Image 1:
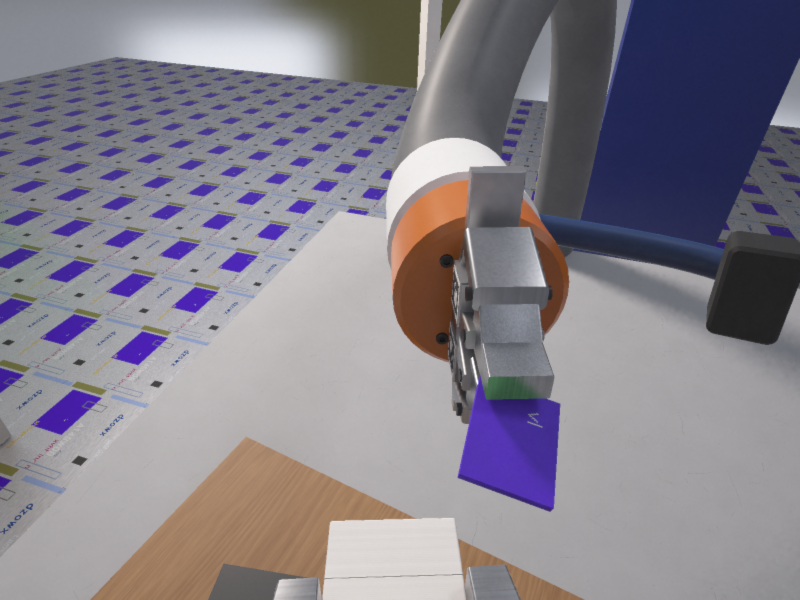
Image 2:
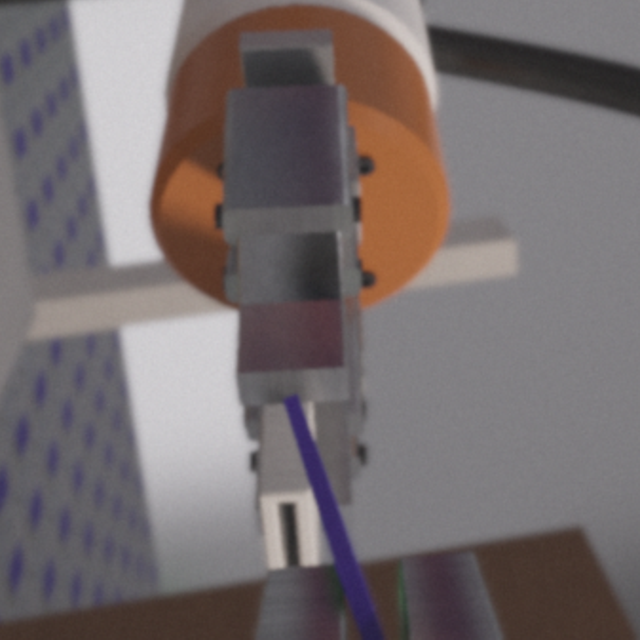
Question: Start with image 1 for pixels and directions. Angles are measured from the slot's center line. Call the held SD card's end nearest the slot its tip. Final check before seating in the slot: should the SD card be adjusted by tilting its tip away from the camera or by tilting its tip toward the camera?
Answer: It should be adjusted by tilting its tip 10.3° toward the camera.
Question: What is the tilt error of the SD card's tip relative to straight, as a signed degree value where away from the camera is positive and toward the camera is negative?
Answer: +10.3°
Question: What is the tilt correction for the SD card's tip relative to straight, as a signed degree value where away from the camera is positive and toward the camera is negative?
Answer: -10.3°
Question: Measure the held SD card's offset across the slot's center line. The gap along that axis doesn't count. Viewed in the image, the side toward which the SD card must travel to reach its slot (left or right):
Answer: Left
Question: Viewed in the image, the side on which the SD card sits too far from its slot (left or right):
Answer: Right
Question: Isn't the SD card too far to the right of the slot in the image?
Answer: Yes
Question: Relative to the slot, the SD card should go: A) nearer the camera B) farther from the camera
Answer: B
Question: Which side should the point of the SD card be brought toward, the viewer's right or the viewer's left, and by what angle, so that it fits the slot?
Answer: The viewer's right, 19.3°
